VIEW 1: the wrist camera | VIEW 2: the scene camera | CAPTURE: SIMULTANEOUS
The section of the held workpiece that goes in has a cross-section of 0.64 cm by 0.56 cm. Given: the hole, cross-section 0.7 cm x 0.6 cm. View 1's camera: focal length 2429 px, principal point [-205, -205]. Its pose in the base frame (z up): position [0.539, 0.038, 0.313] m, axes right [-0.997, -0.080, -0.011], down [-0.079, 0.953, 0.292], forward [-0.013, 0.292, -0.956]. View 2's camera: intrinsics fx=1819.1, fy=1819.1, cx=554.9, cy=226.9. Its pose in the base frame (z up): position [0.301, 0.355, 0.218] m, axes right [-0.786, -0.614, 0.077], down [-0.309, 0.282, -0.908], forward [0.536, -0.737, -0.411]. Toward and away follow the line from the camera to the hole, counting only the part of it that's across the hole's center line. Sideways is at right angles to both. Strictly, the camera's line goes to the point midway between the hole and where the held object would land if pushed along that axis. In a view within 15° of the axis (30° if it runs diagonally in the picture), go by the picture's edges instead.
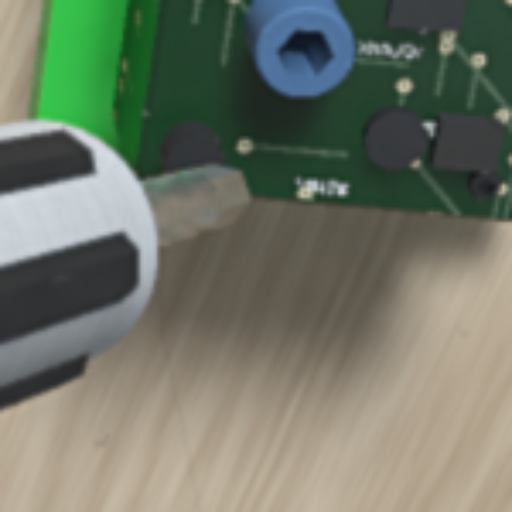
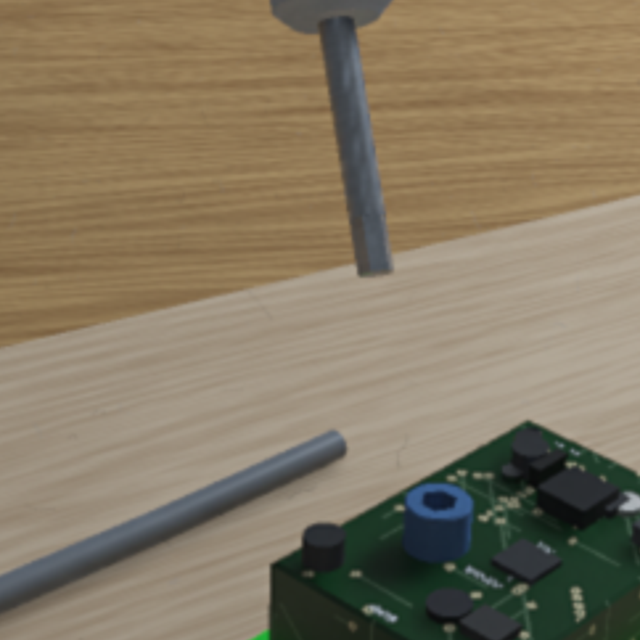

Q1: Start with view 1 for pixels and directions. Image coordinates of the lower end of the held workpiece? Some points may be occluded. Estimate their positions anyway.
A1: [223, 193]
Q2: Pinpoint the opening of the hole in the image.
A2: [305, 53]
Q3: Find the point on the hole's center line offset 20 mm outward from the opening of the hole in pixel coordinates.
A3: [339, 124]
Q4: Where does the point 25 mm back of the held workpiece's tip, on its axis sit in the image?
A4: [136, 217]
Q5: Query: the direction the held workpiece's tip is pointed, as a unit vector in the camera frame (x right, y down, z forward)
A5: [0.49, 0.05, 0.87]
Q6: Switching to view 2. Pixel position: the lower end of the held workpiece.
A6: [376, 275]
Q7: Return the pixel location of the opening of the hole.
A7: [438, 500]
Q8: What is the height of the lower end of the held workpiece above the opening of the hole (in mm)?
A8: 38.2 mm
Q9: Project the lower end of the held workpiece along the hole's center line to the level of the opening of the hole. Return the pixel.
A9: [368, 467]
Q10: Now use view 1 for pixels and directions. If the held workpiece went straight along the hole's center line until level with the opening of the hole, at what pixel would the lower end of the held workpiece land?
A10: [173, 50]
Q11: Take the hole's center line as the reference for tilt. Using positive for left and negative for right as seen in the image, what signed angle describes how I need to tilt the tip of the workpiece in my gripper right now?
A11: 18°
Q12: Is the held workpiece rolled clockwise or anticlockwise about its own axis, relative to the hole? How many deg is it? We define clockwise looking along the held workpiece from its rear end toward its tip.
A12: 0 degrees
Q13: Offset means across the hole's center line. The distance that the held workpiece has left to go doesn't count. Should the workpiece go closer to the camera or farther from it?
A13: Farther
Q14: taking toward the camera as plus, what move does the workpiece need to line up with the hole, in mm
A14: -6.7 mm
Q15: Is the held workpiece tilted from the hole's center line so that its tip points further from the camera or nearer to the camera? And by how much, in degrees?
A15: further, 30 degrees
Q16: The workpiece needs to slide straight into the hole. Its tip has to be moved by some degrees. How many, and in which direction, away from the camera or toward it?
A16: 30 degrees, toward the camera.
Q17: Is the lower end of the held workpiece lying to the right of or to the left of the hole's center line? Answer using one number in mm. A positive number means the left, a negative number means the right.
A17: +14.4
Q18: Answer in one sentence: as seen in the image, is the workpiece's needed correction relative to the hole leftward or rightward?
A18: Its needed correction is rightward.
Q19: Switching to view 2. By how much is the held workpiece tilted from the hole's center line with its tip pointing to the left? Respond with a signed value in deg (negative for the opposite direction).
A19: -12
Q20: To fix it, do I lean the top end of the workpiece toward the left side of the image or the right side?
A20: Right side
